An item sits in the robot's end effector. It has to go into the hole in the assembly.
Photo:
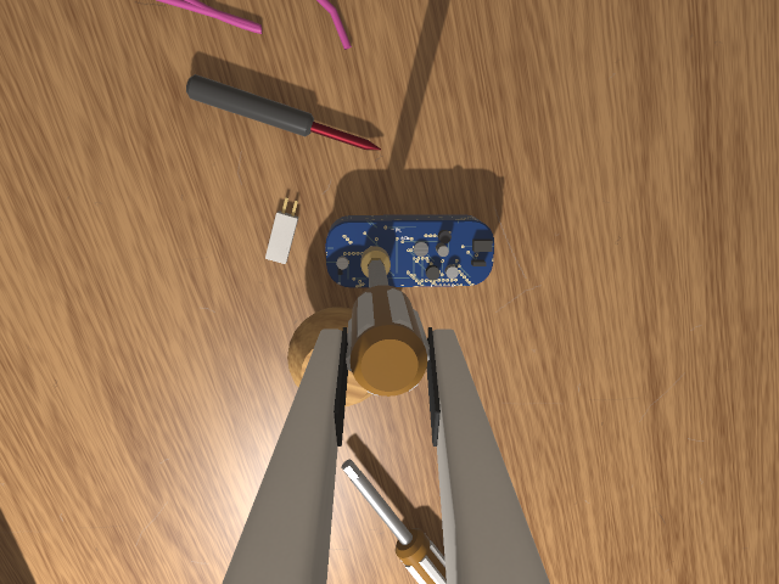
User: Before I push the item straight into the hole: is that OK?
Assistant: Yes. It's lined up and straight, so slide it straight in.
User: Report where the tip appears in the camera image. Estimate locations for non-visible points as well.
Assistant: (376, 267)
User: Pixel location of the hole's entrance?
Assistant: (375, 265)
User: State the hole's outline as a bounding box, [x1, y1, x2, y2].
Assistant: [367, 258, 384, 272]
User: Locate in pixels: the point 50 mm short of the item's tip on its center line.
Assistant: (380, 297)
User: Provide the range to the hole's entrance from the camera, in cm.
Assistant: 25.4 cm
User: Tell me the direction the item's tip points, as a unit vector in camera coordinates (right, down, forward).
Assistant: [-0.06, -0.28, 0.96]
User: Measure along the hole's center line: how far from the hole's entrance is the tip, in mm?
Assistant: Can't tell exactly when looking along the axis: probably 0 to 20 mm. A look from the side would help.
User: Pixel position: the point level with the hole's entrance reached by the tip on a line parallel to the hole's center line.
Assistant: (376, 265)
